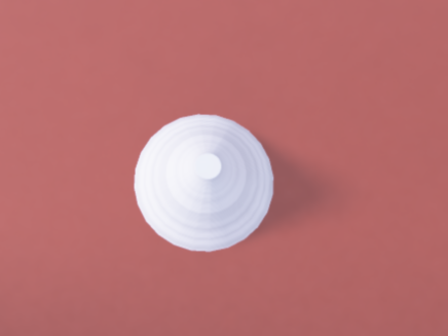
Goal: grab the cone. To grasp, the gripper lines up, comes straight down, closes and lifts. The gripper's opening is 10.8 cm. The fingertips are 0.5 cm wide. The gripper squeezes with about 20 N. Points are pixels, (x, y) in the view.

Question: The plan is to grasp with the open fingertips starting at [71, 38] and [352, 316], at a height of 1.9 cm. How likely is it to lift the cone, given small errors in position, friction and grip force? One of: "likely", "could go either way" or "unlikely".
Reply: could go either way
